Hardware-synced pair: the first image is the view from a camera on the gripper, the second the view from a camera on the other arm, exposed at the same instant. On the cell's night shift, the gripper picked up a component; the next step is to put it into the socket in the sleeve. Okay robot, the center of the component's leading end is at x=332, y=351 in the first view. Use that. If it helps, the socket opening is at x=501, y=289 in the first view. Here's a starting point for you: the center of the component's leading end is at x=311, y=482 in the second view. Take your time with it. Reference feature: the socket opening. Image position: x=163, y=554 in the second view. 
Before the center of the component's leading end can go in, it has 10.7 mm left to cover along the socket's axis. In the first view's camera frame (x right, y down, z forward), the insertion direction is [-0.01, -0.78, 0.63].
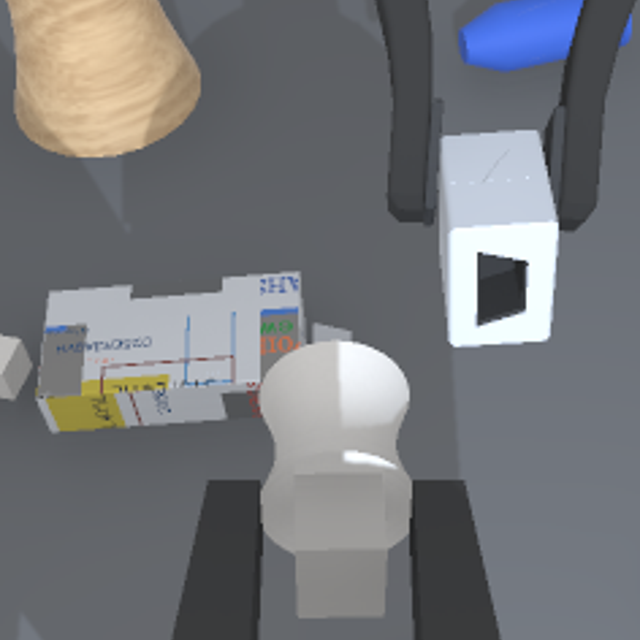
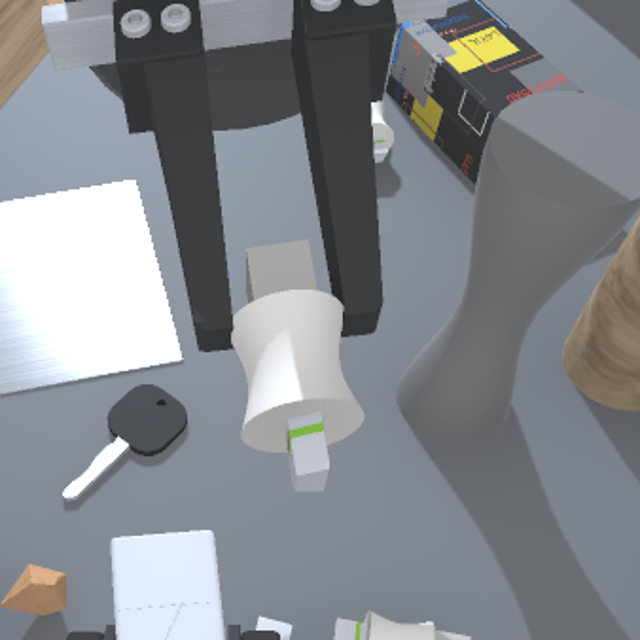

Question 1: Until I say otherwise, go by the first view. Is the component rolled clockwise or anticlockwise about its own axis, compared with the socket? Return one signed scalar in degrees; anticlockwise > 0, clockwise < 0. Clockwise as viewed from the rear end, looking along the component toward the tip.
-4.3
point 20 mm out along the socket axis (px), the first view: x=516, y=380
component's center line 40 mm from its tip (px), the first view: x=340, y=565
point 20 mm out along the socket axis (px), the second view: x=154, y=442
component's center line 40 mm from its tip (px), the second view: x=278, y=280
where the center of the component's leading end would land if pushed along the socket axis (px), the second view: x=320, y=542
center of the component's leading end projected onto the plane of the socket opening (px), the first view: x=331, y=304
